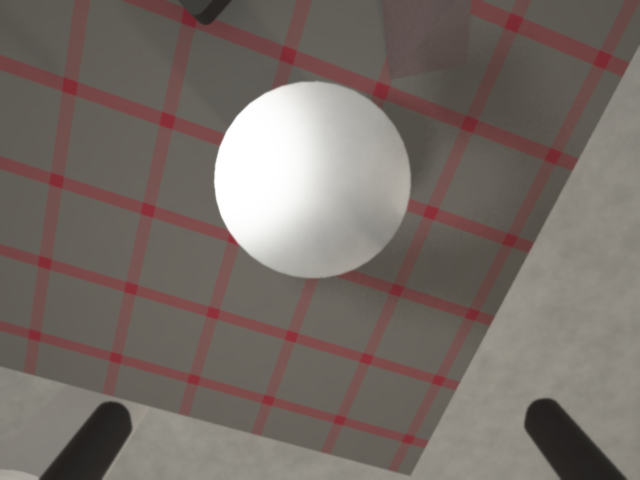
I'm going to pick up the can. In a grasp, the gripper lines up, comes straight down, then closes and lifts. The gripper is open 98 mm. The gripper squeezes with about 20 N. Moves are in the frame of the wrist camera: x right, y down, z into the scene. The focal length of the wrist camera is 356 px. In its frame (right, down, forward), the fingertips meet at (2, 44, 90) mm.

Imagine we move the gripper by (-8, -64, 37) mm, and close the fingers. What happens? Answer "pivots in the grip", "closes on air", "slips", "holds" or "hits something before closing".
holds

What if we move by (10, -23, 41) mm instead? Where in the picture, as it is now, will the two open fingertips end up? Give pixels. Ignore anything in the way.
(218, 298) and (485, 297)

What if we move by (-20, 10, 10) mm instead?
(78, 434) and (429, 432)

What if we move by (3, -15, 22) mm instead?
(180, 333) and (492, 331)

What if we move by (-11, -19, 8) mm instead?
(109, 333) and (466, 331)

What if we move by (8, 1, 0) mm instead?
(165, 421) and (552, 418)
